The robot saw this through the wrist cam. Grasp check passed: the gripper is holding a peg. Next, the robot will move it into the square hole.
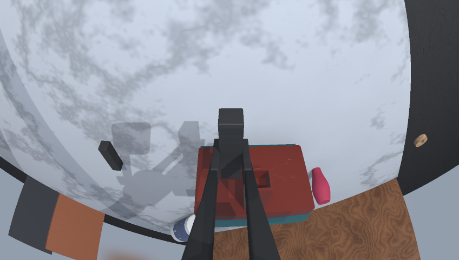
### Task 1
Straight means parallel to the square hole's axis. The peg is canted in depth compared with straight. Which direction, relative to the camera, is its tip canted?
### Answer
Toward the camera
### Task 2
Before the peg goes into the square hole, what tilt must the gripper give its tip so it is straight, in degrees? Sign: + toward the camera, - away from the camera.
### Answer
-4°
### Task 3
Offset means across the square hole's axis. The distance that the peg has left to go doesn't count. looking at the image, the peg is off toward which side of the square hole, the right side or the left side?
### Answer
the left side
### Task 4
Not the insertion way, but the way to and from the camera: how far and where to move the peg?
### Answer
2.8 mm closer to the camera
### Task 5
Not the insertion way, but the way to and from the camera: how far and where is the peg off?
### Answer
2.8 mm too far from the camera
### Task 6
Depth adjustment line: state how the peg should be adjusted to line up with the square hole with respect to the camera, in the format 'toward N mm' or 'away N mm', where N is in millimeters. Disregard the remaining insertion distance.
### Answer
toward 2.8 mm
